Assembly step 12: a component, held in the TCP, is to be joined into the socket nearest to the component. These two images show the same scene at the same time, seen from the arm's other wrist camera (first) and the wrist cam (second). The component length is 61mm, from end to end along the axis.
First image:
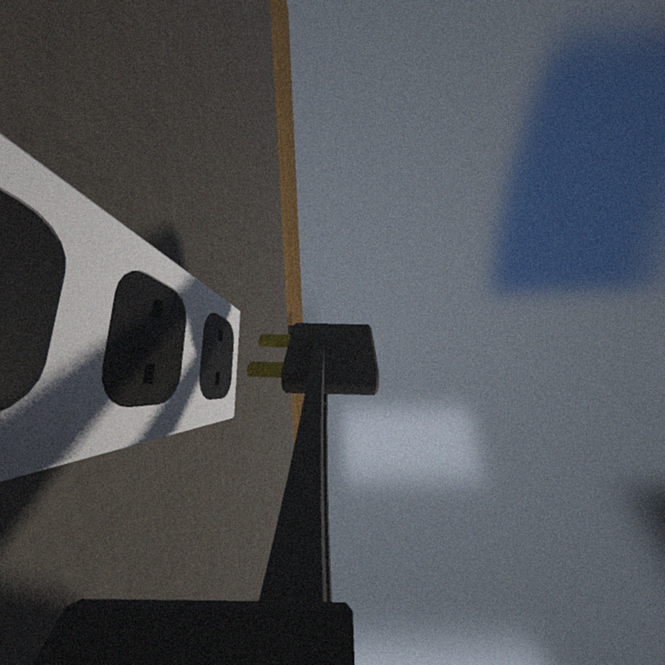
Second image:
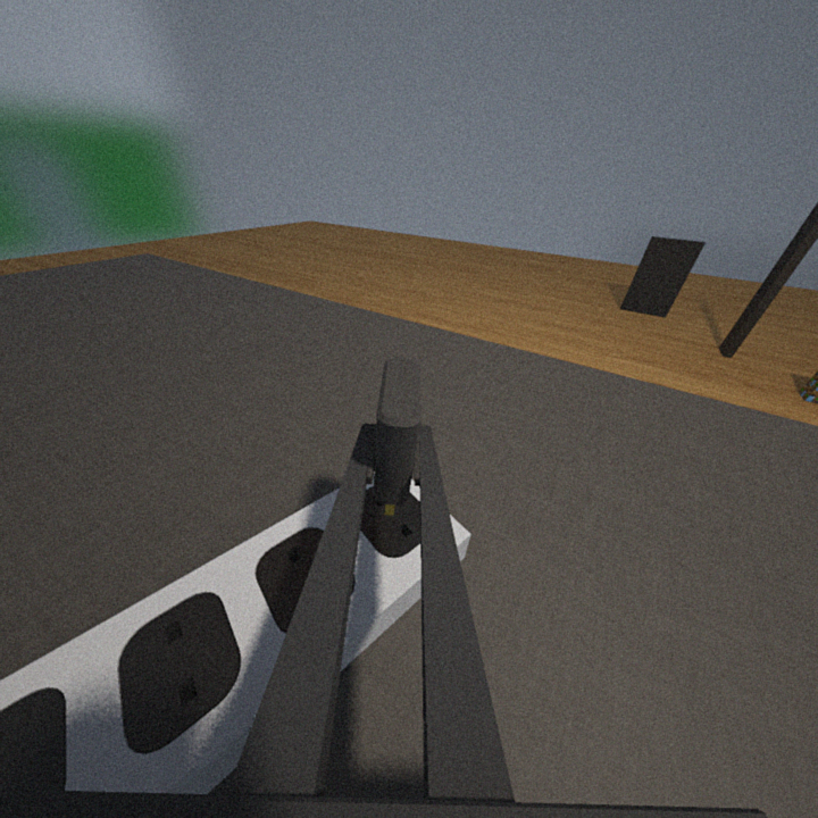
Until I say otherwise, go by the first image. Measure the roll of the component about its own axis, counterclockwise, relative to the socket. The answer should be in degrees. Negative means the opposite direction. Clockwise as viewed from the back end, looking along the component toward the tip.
-41

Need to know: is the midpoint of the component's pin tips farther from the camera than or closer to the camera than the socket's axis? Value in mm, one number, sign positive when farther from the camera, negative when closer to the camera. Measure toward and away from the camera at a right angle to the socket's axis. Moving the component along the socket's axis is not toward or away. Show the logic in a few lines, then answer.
The first image: tip at (254,353), socket at (219,356)
The second image: tip at (390,489), socket at (391,514)
Let g be the gap along the axis, d the offset away from the first image's camera, and s the offset downward in the first image
s ≈ -1.0 mm
In the first image it looks 16.7 mm out along the axis: 0.9 g + 0.43 d = 16.7
In the second image it looks -0.2 mm across the axis (right is positive): 0.7 d + 0.72 s = -0.2
Solving: g = 18.2 mm, d = 0.7 mm
=> 0.7

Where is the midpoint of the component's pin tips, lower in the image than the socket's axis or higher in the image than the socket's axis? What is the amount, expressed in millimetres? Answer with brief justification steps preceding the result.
Tip at (254,353), socket at (219,356)
Gap along the axis ≈ 18.1 mm
Pushed straight in, it lands at (219,354)
Its miss has a component of 2.0 px up in the image
Scale that way ≈ 1.95 px/mm
Offset = 2.0 / 1.95 = 1.0 mm
=> Higher, 1.0 mm
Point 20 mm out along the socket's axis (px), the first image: (257,355)
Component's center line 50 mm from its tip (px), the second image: (398,407)
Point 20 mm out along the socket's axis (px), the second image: (391,489)
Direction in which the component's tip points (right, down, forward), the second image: [-0.09, 0.79, 0.60]
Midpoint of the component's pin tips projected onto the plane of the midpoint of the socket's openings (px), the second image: (390,512)

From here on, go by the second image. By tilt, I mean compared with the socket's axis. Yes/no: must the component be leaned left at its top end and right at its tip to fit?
yes

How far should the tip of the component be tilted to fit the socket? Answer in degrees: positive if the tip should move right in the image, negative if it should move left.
+3°
